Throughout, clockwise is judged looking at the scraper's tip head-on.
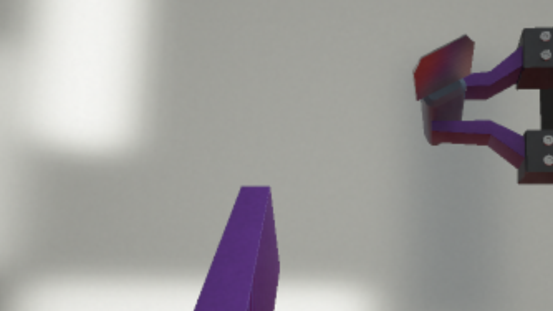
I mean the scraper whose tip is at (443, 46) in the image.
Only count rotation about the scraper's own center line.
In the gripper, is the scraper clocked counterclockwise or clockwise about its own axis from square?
Counterclockwise
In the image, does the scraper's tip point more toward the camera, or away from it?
Toward
